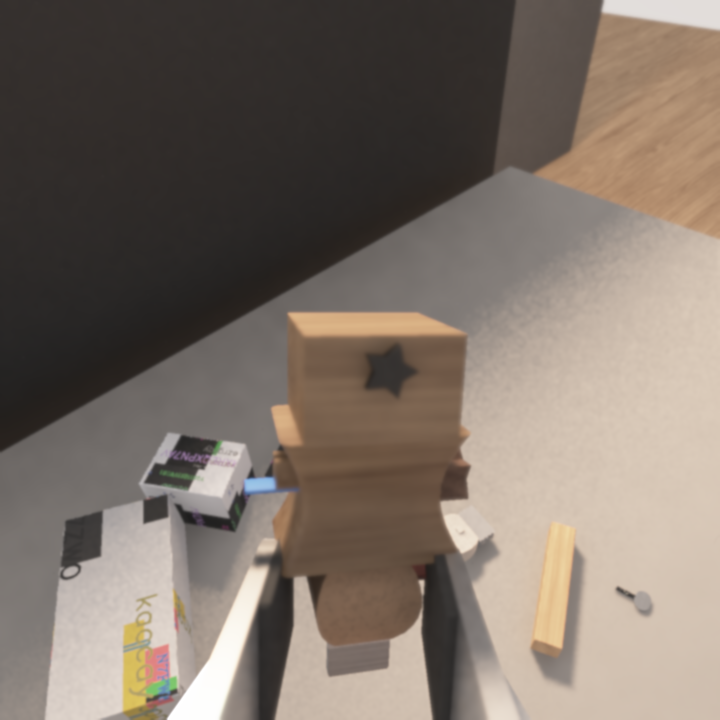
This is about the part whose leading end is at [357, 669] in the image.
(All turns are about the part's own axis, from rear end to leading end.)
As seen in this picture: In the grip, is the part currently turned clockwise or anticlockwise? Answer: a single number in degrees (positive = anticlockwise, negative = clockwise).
+14
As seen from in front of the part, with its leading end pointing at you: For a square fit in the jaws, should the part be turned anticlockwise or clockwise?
Anticlockwise
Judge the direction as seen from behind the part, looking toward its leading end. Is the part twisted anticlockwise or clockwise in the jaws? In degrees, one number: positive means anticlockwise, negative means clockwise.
+14
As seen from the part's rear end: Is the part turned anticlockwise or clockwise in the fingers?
Anticlockwise
